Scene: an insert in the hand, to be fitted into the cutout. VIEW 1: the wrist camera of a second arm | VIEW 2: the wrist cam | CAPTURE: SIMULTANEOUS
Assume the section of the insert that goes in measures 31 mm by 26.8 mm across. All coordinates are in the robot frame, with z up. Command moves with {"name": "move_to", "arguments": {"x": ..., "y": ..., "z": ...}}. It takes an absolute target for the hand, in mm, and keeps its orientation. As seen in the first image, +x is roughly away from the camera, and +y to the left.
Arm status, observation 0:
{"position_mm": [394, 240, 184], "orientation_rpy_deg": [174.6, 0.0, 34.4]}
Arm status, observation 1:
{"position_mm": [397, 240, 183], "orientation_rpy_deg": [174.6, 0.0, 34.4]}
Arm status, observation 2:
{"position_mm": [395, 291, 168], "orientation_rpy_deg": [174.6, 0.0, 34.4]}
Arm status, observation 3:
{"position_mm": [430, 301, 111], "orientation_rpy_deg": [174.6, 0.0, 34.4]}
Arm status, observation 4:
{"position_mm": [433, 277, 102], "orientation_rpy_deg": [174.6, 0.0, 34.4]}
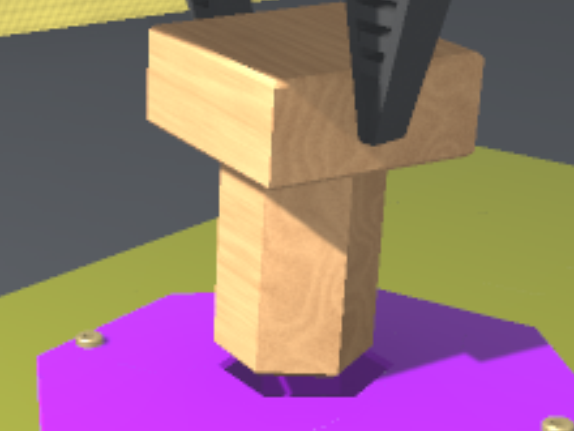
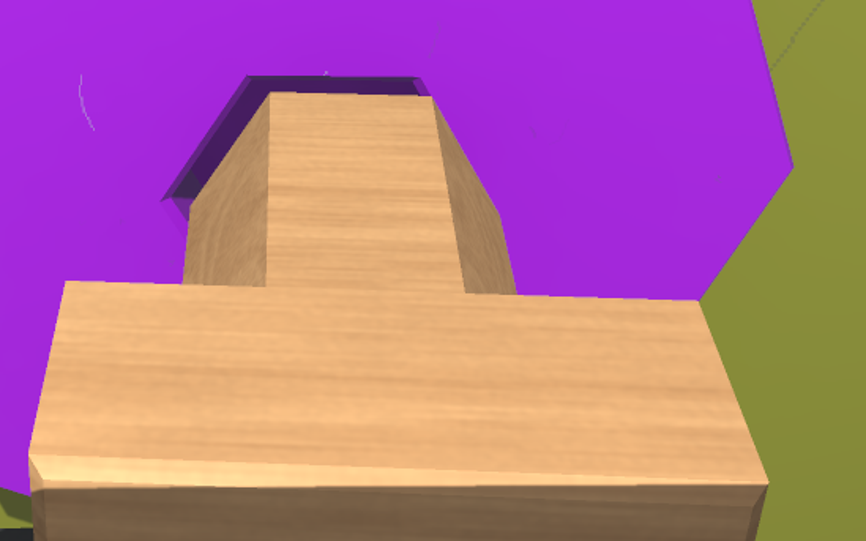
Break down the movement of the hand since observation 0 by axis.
[39, 37, -82]

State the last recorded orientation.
[174.6, 0.0, 34.4]
